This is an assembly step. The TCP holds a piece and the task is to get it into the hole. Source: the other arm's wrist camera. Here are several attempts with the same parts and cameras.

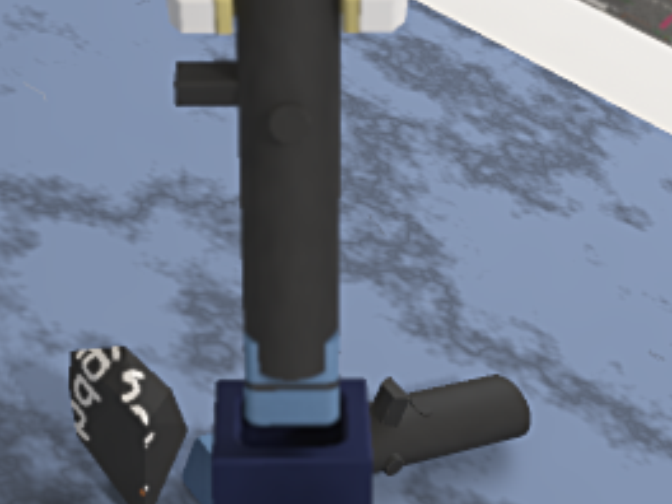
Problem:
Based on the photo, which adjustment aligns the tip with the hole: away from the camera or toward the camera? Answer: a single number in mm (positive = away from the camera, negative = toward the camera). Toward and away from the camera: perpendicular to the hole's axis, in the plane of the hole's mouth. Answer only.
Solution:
1.6

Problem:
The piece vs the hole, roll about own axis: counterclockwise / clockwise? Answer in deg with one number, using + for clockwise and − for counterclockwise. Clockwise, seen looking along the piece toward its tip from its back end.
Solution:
0.0
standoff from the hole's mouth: 2.8 mm

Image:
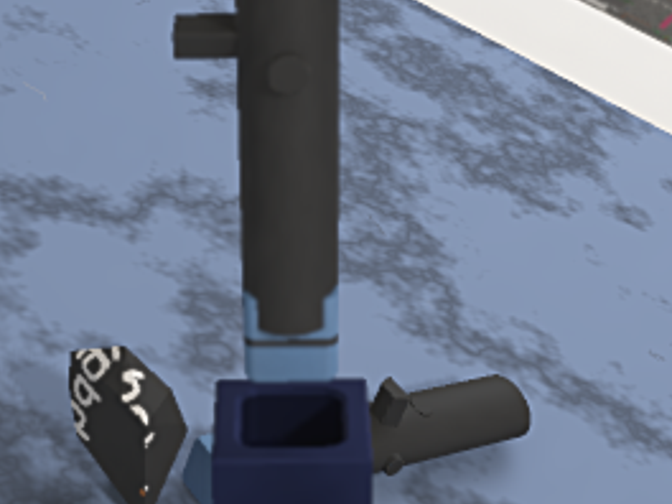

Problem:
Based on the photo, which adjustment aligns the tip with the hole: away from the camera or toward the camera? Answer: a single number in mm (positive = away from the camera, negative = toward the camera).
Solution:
0.0

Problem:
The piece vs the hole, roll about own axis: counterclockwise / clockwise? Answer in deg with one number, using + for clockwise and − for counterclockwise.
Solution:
0.0
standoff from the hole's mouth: 6.6 mm

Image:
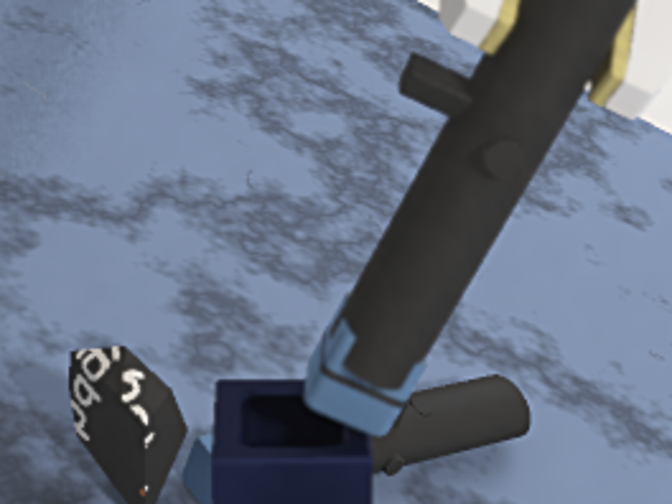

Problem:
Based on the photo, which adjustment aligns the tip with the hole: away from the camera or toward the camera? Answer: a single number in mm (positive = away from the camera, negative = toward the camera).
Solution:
0.1

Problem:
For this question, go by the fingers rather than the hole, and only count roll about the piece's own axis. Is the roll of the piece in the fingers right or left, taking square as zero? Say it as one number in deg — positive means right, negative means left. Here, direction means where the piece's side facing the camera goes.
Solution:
0.0

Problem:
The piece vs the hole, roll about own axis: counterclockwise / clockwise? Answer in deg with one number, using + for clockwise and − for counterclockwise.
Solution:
3.6
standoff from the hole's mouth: 2.0 mm
